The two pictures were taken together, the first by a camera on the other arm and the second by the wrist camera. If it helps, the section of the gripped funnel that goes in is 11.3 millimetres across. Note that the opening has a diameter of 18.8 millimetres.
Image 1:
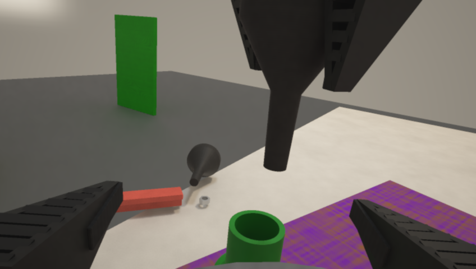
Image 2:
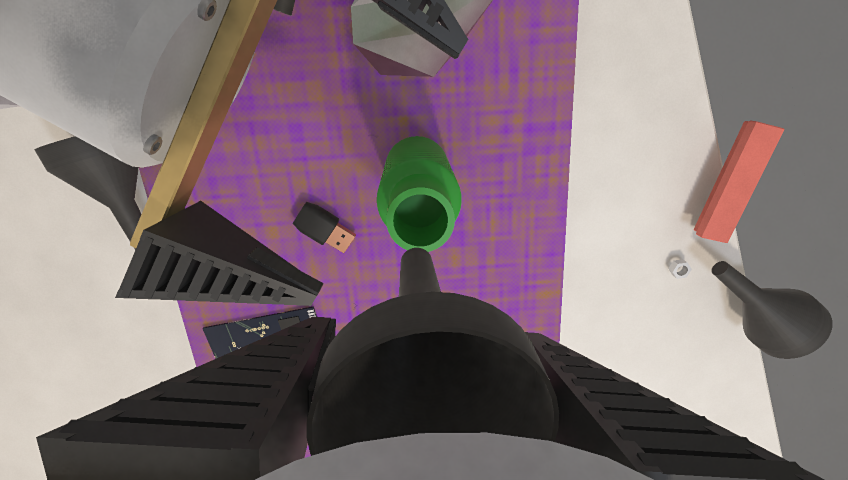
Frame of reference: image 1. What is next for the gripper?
Swing the gripped funnel's rear end 3° closer to the camera, pivoting on its tip. Shift the gripped funnel 4 mm left. Then guide it straight in.
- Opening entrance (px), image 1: [257, 225]
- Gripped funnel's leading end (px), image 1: [274, 167]
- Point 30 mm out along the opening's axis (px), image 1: [265, 159]
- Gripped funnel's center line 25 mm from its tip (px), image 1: [284, 103]
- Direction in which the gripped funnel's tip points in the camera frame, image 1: [-0.11, 0.96, 0.27]
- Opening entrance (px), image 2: [420, 221]
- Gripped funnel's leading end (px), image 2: [416, 261]
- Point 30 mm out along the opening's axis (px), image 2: [422, 254]
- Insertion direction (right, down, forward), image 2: [-0.03, -0.35, 0.94]
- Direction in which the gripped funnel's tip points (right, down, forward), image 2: [-0.06, -0.38, 0.92]
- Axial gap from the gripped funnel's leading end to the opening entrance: 27 mm
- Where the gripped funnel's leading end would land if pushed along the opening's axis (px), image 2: [415, 230]
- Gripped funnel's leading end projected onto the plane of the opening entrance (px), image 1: [266, 226]
